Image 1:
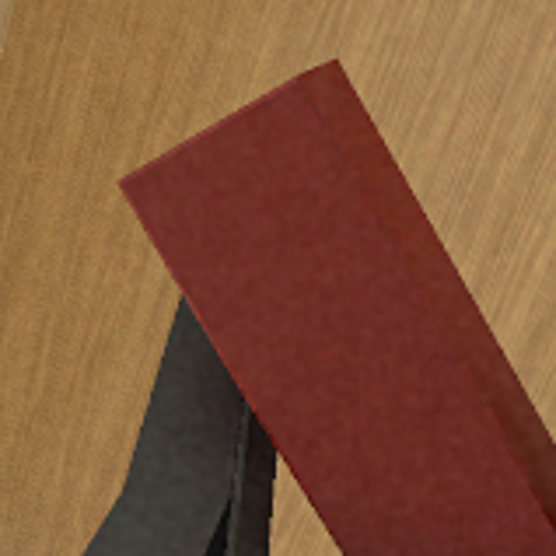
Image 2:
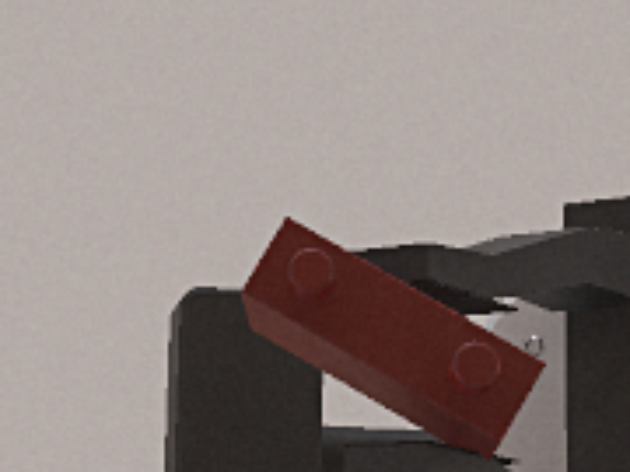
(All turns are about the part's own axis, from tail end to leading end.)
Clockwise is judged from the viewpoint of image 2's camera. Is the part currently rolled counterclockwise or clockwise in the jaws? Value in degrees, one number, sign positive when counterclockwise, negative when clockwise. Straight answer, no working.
-29

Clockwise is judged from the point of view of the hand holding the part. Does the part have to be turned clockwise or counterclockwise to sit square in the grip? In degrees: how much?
Clockwise, 29°

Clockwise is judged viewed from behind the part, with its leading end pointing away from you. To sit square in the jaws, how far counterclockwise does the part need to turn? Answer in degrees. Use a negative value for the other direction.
-29

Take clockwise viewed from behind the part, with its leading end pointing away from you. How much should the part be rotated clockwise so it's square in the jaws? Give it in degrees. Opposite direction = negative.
29
